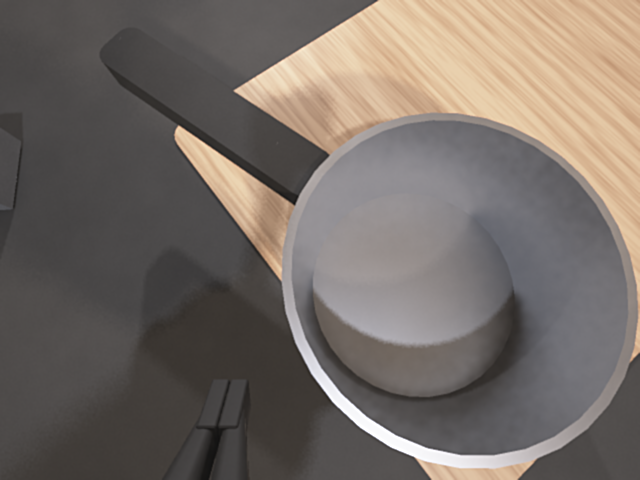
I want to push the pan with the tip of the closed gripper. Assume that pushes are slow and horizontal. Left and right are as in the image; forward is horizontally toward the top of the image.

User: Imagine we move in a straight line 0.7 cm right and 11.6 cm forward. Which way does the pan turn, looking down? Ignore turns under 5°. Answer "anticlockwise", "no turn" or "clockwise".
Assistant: clockwise
